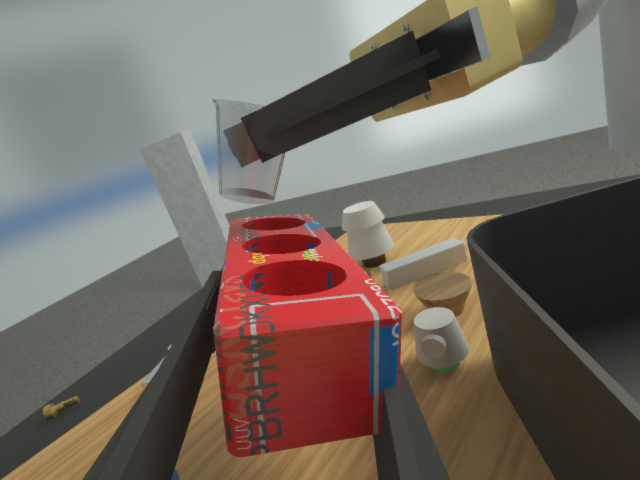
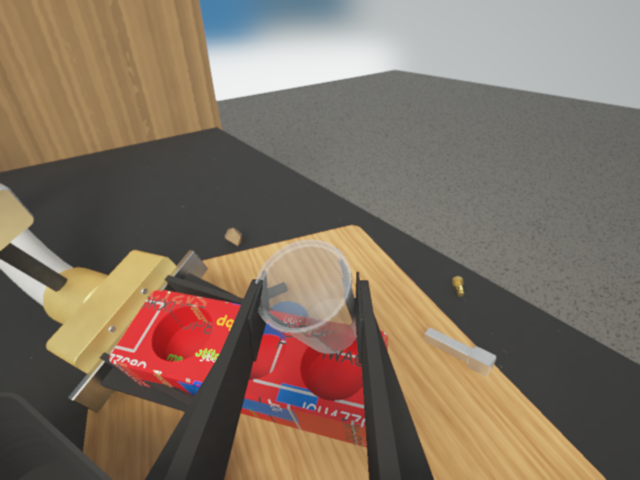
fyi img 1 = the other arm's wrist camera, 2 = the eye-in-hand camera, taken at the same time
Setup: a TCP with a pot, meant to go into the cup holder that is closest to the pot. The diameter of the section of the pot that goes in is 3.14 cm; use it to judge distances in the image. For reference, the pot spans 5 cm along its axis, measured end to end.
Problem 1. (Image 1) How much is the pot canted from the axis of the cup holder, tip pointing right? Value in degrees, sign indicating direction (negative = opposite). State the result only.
-10
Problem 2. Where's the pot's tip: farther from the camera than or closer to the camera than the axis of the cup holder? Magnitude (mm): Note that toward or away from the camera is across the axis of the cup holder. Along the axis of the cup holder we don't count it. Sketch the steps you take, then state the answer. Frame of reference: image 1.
Image 1: tip at (247, 196), cup holder at (274, 223)
Image 2: tip at (331, 324), cup holder at (334, 365)
Let g be the gap along the axis, d the offset away from image 1's camera, and s the offset to the right in image 1
s ≈ -14.4 mm
In image 1 it looks 16.4 mm out along the axis: 0.98 g + 0.2 d + 0.01 s = 16.4
In image 2 it looks 3.4 mm across the axis (right is positive): 0.87 d - 0.49 s = 3.4
Solving: g = 17.7 mm, d = -4.2 mm
=> closer, 4.2 mm
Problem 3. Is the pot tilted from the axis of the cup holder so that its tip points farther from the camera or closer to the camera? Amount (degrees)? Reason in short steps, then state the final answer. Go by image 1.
If it were straight, the pot would be seen about 83° from end-on
It's seen about 76° from end-on
Its tail end leans 83 - 76 = 7° closer to the camera, so its tip points farther from the camera
=> farther, 7°
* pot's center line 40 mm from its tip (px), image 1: (254, 124)
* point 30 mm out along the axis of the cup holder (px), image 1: (270, 172)
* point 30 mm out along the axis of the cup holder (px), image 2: (328, 339)
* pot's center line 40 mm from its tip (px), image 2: (308, 292)
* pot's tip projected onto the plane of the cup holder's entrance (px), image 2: (334, 340)
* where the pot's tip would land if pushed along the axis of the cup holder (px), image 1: (249, 226)
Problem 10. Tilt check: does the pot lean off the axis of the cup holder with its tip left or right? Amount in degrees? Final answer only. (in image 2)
right, 11°
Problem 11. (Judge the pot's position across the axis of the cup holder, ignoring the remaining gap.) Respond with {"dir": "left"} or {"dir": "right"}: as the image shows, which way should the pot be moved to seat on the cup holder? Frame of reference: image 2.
{"dir": "left"}
